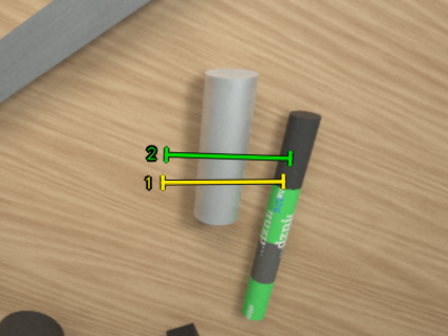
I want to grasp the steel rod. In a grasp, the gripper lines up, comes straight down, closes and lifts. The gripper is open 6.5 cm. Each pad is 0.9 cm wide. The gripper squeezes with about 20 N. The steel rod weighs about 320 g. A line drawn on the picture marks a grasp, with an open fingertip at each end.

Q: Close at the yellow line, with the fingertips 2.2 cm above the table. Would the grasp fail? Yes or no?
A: Yes
